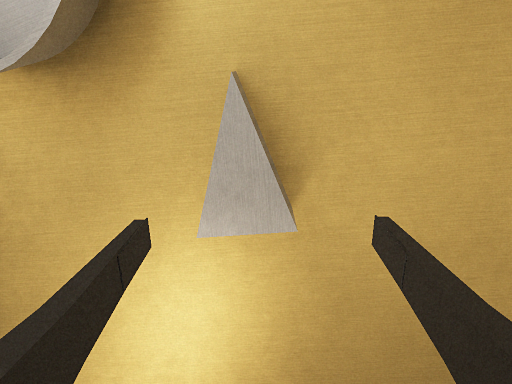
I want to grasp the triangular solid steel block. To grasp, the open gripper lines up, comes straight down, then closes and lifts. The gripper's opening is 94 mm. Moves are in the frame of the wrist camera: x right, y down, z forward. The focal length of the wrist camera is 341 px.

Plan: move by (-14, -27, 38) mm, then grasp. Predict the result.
It's held firmly, and lifts cleanly.
